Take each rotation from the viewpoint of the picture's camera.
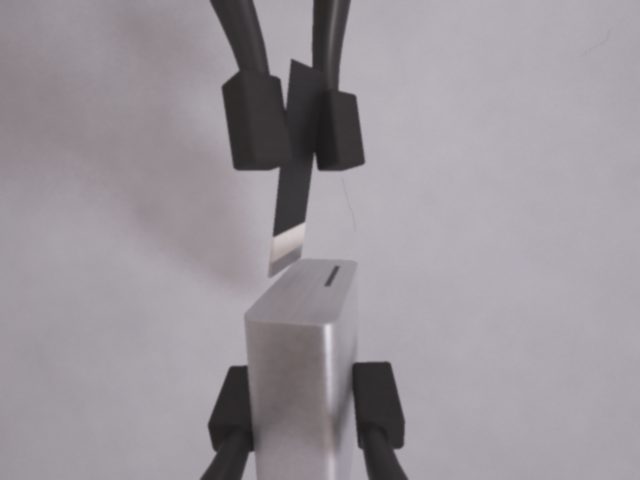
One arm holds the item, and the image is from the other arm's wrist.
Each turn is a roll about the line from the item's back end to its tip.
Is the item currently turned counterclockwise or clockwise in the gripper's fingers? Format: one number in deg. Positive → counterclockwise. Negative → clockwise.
25

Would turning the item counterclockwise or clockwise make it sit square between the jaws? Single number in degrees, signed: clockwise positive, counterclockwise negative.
25
